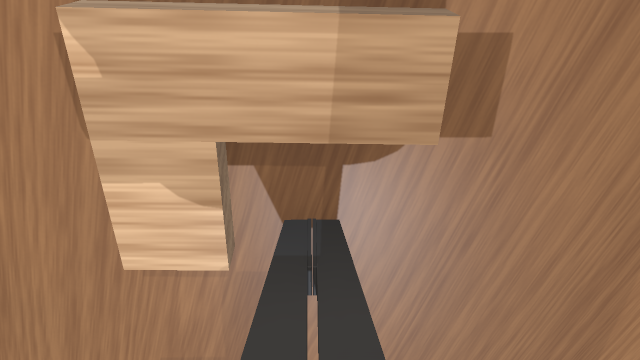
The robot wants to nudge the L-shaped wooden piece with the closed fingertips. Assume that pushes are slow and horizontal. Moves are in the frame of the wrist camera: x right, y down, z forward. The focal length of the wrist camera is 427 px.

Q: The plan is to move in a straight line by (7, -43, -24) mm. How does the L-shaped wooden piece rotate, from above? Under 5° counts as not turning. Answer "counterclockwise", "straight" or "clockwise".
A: counterclockwise

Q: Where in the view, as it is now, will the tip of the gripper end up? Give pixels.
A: (342, 45)

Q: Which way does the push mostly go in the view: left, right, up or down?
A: up

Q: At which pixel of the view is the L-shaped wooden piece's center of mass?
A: (232, 119)

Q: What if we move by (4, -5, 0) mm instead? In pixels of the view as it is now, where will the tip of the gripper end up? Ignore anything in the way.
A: (327, 214)
